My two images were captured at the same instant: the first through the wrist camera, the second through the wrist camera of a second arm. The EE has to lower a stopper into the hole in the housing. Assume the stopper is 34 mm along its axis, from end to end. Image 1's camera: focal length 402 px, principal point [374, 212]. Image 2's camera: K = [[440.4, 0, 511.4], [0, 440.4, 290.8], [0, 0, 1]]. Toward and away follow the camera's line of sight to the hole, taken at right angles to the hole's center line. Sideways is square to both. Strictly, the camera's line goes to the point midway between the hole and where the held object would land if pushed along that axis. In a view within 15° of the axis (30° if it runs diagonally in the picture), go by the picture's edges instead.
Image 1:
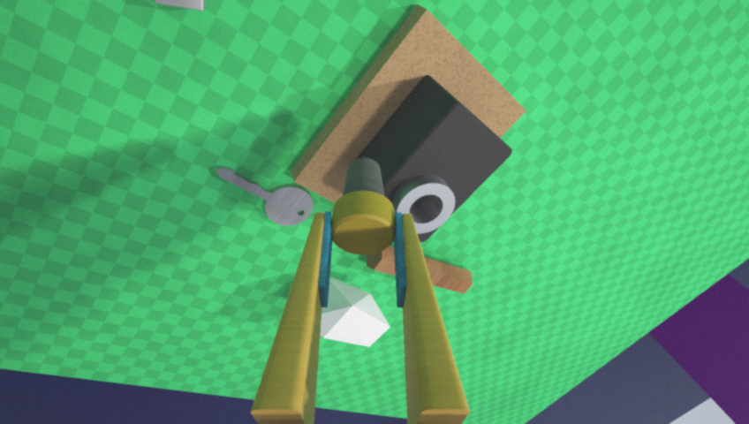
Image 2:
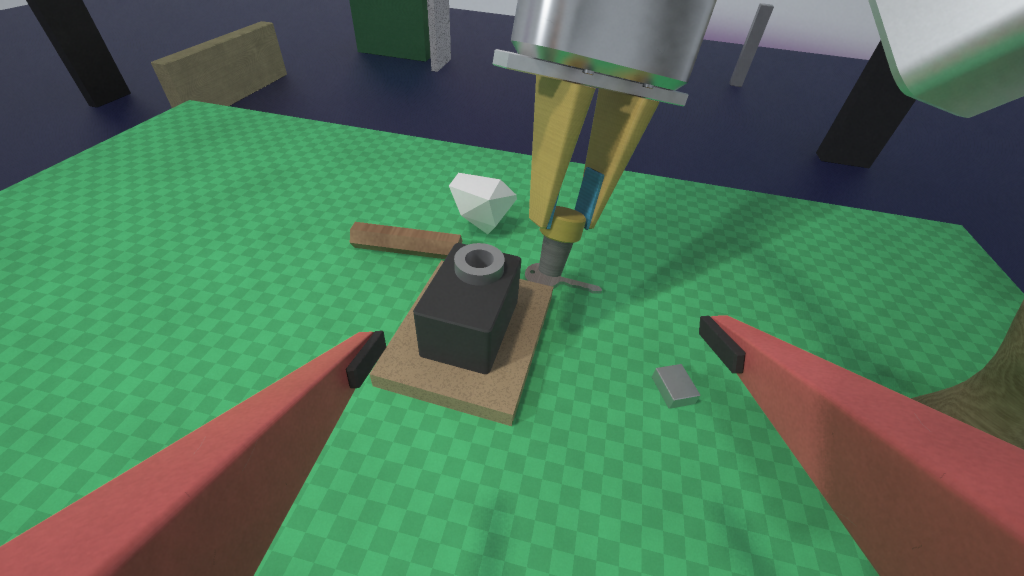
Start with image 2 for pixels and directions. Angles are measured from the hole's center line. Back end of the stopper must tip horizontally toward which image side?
Left
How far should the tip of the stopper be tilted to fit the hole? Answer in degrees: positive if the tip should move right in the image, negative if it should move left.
+7°
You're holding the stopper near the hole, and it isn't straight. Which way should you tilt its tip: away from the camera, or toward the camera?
away
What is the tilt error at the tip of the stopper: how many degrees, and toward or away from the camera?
16° toward the camera
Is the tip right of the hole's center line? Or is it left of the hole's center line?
Right
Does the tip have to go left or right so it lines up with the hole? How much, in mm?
Left, 40.6 mm
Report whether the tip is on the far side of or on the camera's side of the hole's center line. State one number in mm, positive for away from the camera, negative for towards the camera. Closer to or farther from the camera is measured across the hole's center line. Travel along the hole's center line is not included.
-11.0
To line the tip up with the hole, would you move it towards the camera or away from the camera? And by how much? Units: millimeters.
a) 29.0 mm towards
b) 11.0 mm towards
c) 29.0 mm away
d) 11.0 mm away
d
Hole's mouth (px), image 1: [426, 209]
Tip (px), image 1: [364, 170]
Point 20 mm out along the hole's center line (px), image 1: [442, 236]
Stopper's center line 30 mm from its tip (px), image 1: [363, 227]
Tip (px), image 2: [549, 271]
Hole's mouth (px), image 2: [479, 258]
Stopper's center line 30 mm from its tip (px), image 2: [563, 220]
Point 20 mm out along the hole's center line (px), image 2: [479, 230]
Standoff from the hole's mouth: 4.2 mm
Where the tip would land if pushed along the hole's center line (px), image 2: [549, 277]
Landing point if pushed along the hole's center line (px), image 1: [361, 165]
